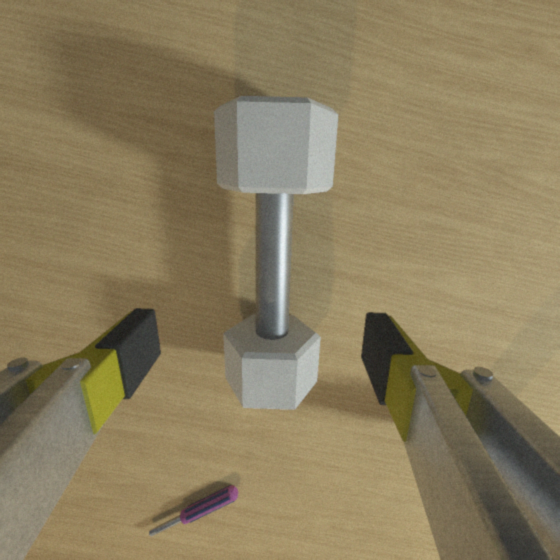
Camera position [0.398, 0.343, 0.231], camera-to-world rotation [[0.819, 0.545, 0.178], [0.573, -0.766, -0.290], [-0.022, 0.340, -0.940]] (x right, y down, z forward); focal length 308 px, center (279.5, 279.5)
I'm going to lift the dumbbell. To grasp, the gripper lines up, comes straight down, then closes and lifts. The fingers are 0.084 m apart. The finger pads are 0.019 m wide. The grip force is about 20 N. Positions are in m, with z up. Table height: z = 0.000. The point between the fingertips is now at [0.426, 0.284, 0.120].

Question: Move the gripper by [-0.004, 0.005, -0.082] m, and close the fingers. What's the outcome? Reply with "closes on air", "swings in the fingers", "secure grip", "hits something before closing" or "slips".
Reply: slips
